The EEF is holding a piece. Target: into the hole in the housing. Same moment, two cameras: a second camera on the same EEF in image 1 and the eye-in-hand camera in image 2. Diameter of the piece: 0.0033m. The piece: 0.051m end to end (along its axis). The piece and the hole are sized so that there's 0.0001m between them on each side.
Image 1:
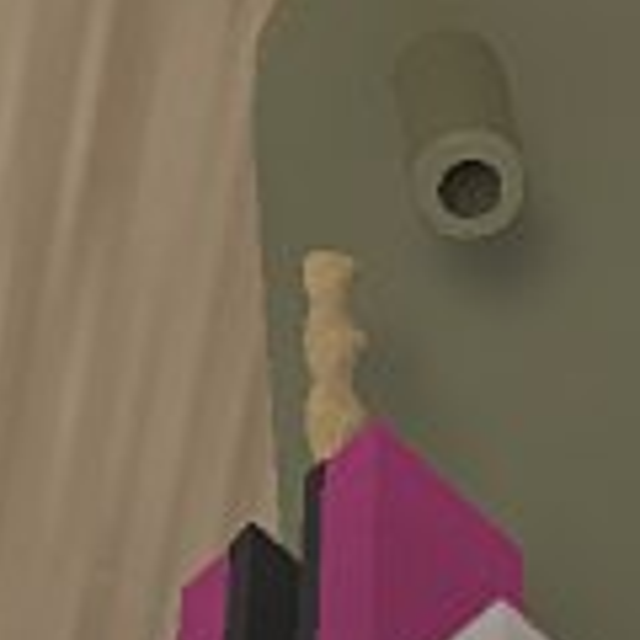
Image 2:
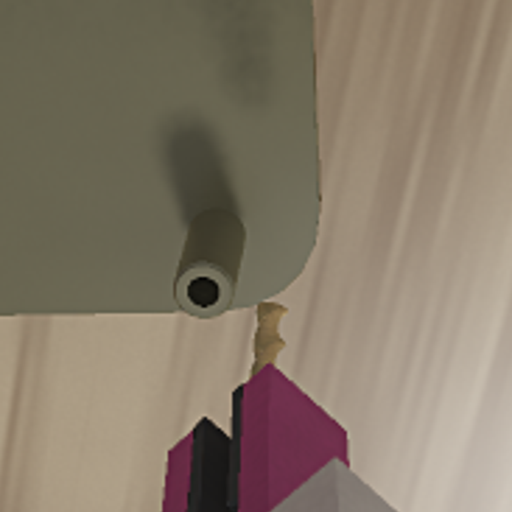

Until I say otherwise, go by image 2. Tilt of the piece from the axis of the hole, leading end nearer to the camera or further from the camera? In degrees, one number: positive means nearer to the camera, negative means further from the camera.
-1.9

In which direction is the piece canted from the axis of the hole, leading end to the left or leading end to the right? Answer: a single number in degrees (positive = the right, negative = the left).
-1.5

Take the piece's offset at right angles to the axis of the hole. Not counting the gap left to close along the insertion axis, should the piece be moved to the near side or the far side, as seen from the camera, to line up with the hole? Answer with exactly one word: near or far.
far
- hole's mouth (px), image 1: x=470, y=189
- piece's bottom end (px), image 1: x=334, y=264
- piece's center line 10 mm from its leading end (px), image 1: x=337, y=351
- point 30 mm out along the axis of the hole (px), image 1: x=520, y=439
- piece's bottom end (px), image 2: x=272, y=308
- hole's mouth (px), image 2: x=203, y=292
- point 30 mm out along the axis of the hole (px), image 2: x=171, y=423
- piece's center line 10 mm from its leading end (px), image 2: x=269, y=348
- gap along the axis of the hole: 7 mm
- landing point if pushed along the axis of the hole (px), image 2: x=276, y=282
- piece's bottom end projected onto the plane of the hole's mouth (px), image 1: x=328, y=214

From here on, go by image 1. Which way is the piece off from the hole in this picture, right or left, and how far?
Left, 8 mm
